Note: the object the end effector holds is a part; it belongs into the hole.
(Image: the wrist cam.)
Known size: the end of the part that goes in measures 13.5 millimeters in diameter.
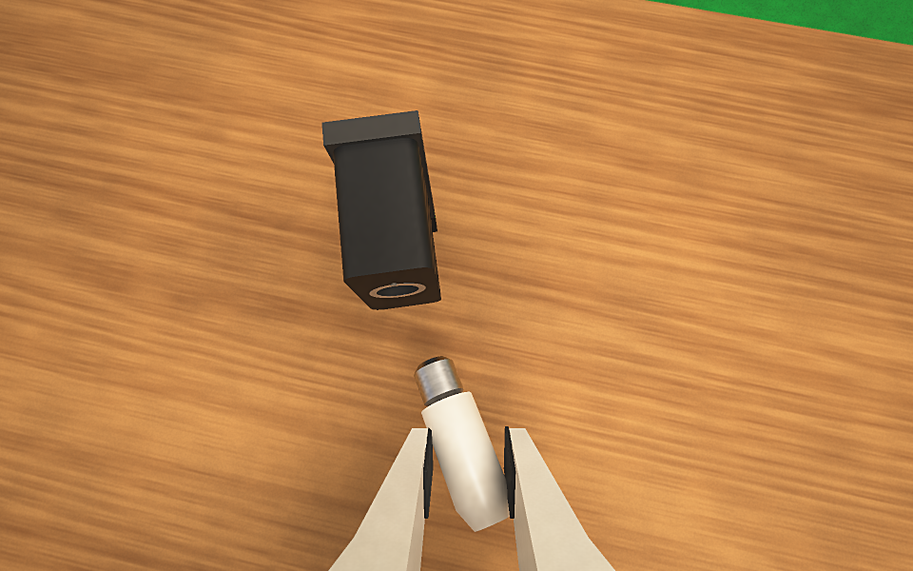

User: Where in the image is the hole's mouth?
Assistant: (397, 290)

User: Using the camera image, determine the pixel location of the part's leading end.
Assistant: (431, 362)

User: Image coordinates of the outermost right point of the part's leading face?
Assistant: (444, 357)

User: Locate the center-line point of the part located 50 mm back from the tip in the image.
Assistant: (491, 521)

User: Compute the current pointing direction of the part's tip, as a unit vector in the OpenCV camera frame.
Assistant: [-0.37, -0.85, 0.38]

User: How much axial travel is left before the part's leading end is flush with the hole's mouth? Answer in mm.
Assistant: 24.6 mm

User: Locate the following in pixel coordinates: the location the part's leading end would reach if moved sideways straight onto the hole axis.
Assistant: (405, 365)

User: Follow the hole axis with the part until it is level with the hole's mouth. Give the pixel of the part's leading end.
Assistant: (422, 289)

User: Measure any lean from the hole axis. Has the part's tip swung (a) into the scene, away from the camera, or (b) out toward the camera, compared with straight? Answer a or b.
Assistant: a

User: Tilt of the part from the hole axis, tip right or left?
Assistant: left

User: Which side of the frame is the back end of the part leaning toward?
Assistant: Right
